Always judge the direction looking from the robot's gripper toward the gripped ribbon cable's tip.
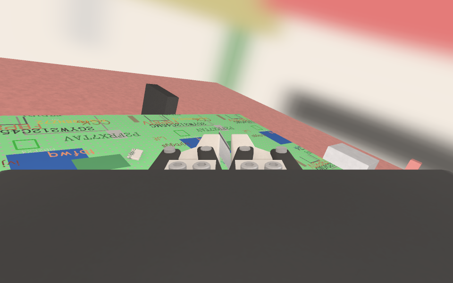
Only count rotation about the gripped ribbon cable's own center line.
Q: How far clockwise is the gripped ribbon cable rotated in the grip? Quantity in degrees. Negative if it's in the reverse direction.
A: -31

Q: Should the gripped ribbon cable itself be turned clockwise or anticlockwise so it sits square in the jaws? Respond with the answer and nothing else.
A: clockwise
